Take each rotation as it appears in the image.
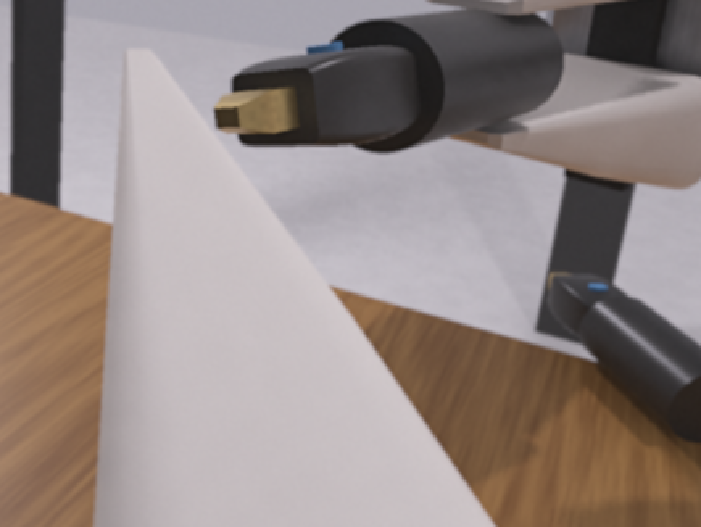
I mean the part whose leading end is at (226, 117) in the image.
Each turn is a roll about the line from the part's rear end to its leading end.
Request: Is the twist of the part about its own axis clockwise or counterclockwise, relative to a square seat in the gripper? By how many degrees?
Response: Counterclockwise, 15.6°

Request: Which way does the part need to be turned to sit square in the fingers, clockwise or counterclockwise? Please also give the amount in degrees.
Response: Clockwise, 15.6°
